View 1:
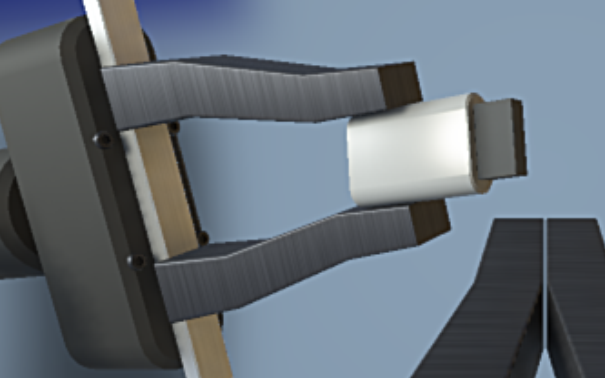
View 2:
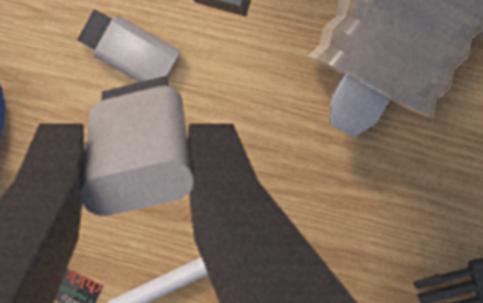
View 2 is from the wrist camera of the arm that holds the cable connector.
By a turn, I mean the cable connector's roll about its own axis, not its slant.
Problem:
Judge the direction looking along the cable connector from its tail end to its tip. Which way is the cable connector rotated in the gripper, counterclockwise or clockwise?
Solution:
Counterclockwise
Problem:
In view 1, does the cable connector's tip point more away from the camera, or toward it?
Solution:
Toward
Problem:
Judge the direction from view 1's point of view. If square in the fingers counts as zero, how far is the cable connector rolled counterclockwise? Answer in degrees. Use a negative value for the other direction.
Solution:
-15
